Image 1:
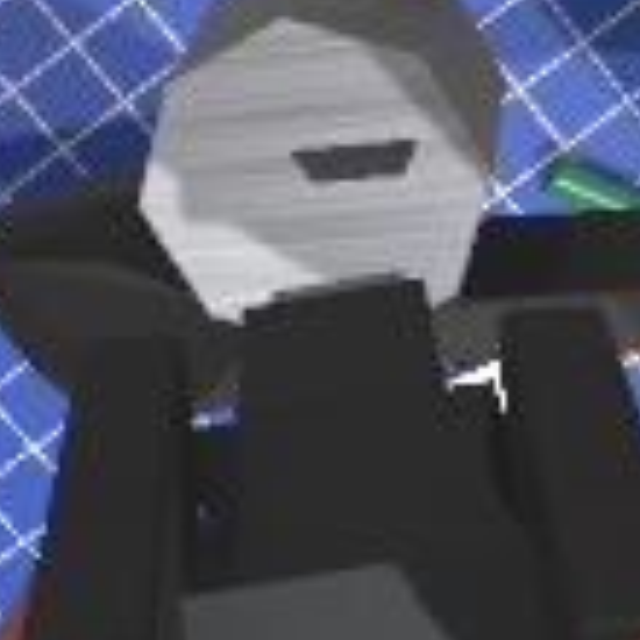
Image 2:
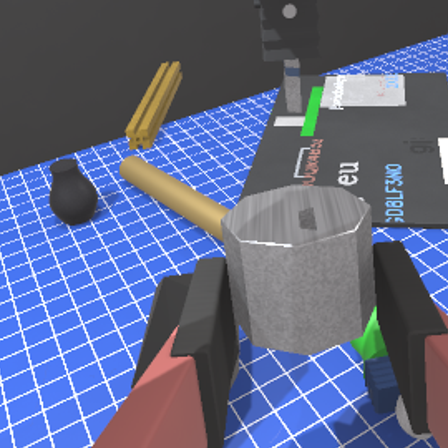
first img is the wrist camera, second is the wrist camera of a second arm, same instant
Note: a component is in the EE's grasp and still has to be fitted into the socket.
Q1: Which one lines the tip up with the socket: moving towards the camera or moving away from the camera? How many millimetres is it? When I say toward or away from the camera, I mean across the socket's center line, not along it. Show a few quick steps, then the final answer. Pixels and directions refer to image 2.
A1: Image 2: tip at (293, 103), socket at (307, 218)
Image 1: tip at (339, 294), socket at (355, 162)
Let g be the gap along the axis, d the offset away from image 2's camera, and s the offset to the right in image 2
s ≈ -0.8 mm
In image 2 it looks 27.3 mm out along the axis: 0.91 g + 0.42 d = 27.3
In image 1 it looks 2.2 mm across the axis (right is positive): -0.92 d - 0.39 s = 2.2
Solving: g = 30.9 mm, d = -2.1 mm
Answer: away, 2.1 mm
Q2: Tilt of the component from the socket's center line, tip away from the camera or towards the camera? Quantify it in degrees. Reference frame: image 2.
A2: away, 9°
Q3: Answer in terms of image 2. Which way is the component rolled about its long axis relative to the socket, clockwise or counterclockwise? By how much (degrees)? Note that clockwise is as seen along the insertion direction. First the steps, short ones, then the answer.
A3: Across its tip, its midline runs from (286, 103) to (299, 102)
Matched to the socket, that would run from (286, 103) to (299, 103)
So it's rolled about 1° counterclockwise
Answer: counterclockwise, 1°
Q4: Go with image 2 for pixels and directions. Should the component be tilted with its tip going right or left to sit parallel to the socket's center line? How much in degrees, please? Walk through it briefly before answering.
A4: Tip at (293, 103)
20 mm back along its center line: (288, 19)
If it were straight, that would be at (284, 17)
The difference has a component of 3.1 px right
At about 4.49 px/mm, that's 3.1 / 4.49 = 0.7 mm
Its rear end leans asin(0.7 / 20) = 2° that way, so its tip points left
Answer: right, 2°
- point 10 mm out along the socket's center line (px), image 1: (344, 199)
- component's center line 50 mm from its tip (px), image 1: (360, 572)
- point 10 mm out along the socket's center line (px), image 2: (303, 182)
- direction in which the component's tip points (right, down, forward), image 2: [0.07, 0.88, 0.46]
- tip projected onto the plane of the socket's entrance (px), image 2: (304, 222)
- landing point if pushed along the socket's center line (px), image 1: (374, 167)
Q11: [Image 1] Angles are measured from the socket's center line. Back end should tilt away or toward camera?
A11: away
